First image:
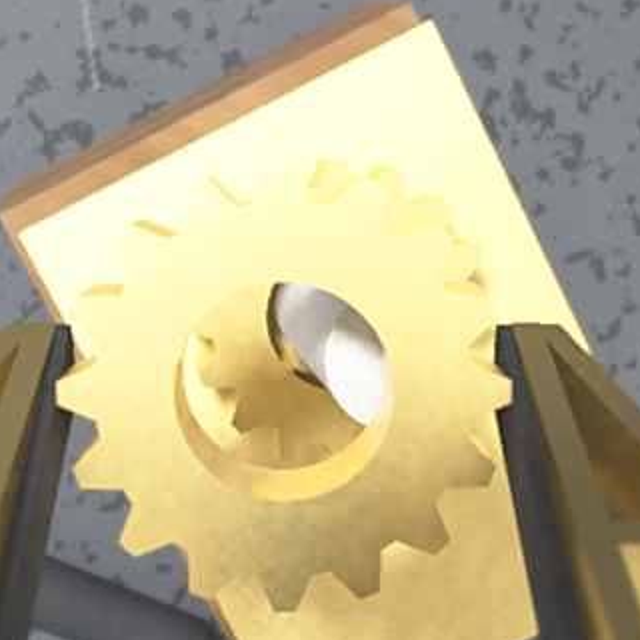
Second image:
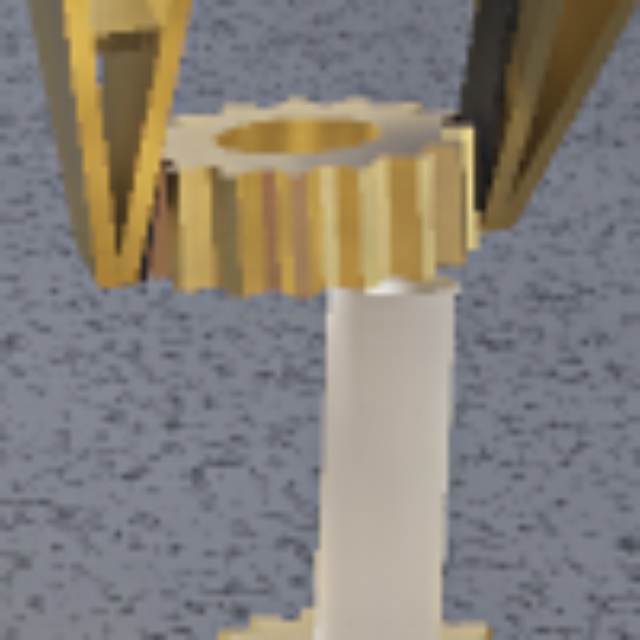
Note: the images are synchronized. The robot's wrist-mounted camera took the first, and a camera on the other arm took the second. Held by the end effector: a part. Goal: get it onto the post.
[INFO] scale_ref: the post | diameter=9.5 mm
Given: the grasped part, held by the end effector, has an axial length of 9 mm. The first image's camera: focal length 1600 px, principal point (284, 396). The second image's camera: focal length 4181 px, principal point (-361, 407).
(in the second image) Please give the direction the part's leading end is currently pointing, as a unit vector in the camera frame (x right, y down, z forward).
[0.08, 0.96, 0.27]
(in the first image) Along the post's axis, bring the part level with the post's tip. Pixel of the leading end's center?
(280, 366)
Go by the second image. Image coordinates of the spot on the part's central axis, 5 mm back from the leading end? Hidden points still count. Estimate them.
(299, 189)
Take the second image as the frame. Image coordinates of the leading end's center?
(302, 254)
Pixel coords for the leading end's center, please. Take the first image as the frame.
(283, 371)
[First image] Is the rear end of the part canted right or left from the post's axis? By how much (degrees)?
left, 5.0°
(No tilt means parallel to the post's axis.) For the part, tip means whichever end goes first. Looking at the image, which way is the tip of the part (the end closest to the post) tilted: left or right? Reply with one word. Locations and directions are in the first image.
right
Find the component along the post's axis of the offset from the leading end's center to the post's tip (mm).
2.6 mm
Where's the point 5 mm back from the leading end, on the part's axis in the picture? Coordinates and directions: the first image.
(283, 382)
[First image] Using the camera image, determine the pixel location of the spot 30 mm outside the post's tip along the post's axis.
(502, 438)
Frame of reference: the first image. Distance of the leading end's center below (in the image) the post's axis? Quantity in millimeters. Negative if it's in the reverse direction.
0.4
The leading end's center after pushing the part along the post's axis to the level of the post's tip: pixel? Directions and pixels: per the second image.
(300, 287)
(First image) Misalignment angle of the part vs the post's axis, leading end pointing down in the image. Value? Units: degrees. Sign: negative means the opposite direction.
-0.2
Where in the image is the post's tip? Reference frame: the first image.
(398, 359)
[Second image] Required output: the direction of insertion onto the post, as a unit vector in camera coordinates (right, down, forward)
[0.00, 0.97, 0.25]
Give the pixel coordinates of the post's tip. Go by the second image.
(392, 281)
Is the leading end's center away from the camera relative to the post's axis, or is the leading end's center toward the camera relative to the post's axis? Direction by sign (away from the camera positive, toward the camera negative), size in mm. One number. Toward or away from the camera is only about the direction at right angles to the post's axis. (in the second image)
-3.4
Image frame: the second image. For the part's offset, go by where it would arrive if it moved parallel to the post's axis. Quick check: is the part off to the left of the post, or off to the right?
It's off to the left.
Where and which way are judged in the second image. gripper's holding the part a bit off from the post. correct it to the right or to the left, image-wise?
to the right
